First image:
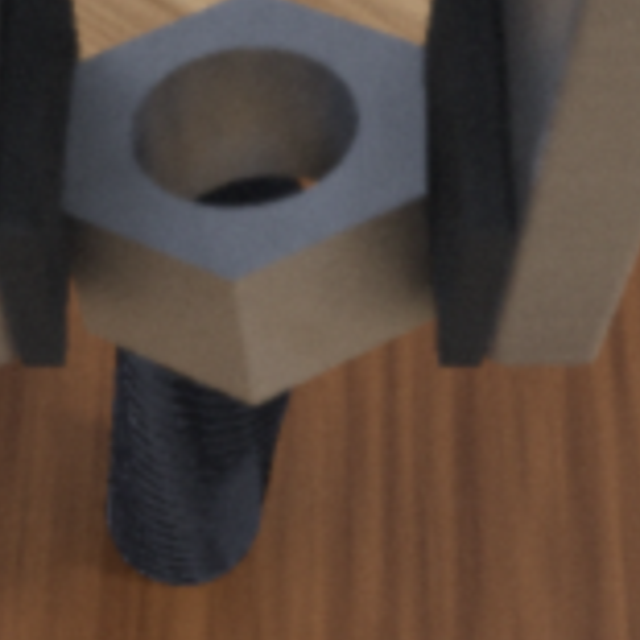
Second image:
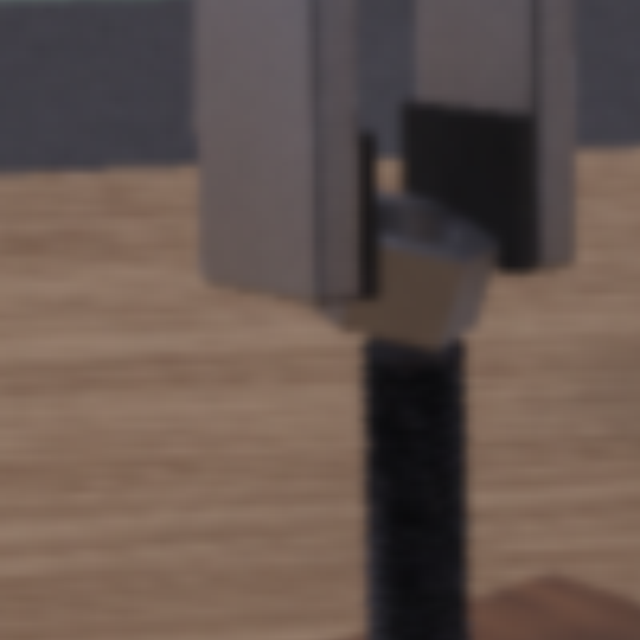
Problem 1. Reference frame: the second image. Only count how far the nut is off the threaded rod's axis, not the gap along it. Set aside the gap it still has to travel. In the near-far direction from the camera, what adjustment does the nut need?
Move it nearer the camera.
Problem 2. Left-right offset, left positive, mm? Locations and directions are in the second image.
3.8 mm
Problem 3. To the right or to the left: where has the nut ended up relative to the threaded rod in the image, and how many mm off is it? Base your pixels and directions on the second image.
To the left, 3.8 mm
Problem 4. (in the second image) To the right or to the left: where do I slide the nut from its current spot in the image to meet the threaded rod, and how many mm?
To the right, 3.8 mm
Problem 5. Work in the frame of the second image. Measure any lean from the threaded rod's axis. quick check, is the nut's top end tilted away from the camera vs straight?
no
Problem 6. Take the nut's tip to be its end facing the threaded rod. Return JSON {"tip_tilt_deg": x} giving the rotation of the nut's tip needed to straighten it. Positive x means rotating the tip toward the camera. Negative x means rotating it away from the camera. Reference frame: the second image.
{"tip_tilt_deg": 2}
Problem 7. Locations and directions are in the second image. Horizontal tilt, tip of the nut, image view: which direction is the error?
Left
